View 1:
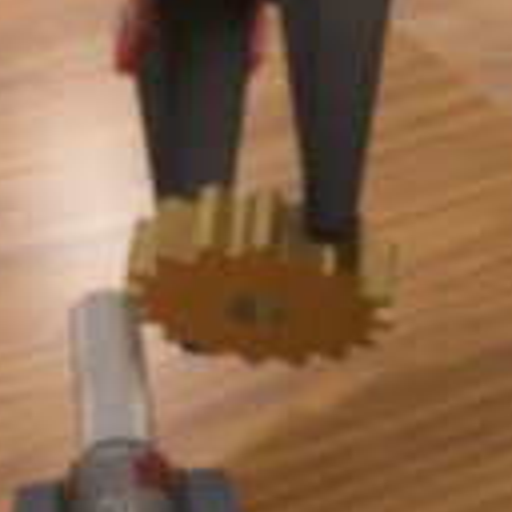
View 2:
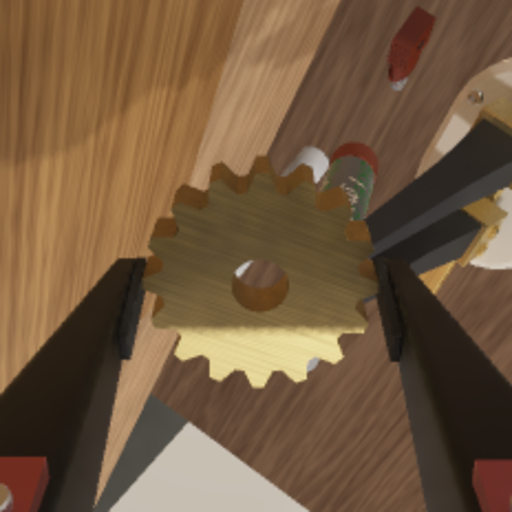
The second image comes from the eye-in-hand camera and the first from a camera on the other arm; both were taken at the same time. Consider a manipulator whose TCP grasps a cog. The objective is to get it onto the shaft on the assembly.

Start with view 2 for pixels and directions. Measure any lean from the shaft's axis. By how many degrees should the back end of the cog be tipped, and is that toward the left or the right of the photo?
10°, toward the left.
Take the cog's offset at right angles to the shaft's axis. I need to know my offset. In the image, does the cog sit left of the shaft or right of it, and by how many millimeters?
Left of it, 13 mm
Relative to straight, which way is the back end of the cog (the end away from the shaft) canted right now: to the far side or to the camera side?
Camera side
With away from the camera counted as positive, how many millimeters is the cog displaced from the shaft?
-25 mm
